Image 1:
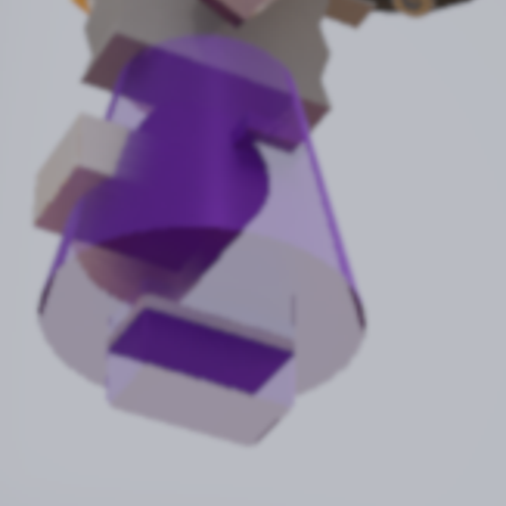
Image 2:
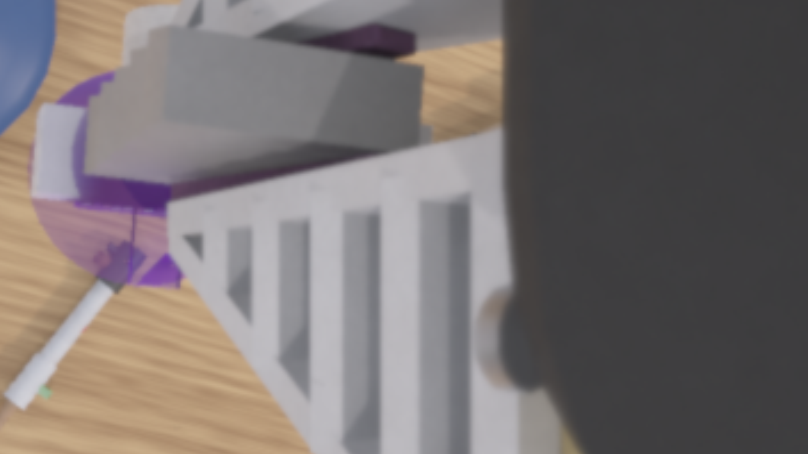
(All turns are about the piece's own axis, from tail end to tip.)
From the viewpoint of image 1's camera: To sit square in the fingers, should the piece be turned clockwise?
Yes
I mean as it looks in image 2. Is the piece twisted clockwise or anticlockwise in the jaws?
Clockwise
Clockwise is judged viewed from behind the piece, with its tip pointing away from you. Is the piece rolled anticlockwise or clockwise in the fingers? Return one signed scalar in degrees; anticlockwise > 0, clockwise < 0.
-5
